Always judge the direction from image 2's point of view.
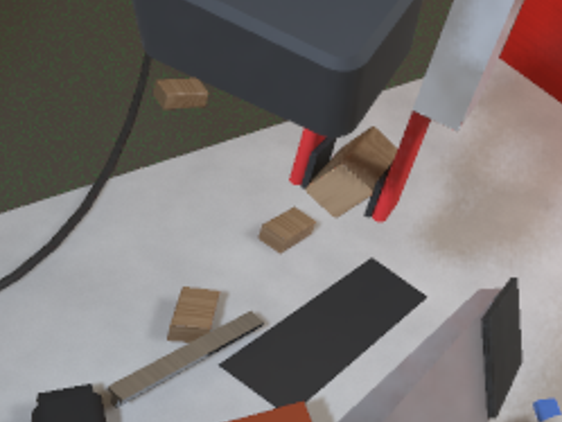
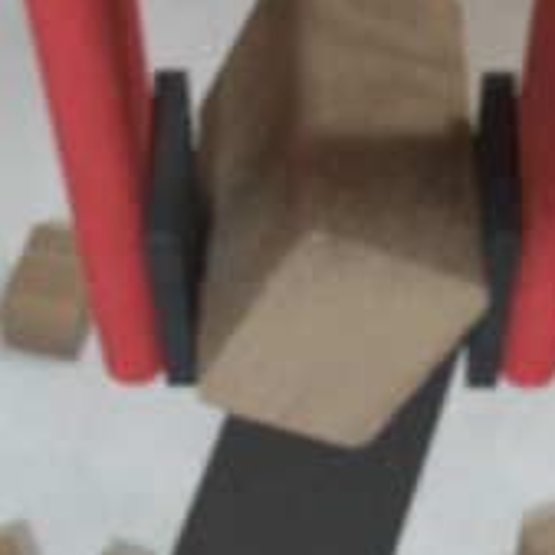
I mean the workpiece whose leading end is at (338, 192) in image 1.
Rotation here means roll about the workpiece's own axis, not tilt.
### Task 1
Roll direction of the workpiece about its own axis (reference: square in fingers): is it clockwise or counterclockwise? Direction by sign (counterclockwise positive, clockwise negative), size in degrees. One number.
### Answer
-28

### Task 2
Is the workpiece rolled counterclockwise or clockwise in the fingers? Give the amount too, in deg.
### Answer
28° clockwise
